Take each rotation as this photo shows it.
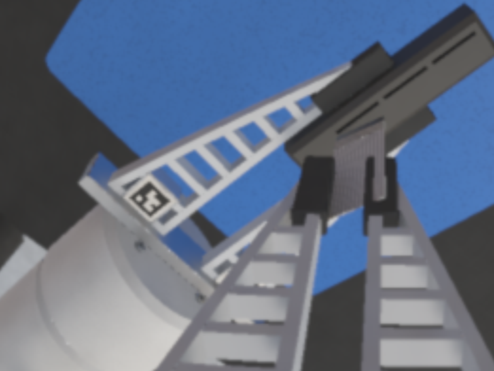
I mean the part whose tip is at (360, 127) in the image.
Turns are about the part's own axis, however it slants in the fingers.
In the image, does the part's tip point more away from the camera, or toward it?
away
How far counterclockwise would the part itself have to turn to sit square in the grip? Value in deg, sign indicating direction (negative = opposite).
-26.5
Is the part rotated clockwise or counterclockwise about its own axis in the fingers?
counterclockwise
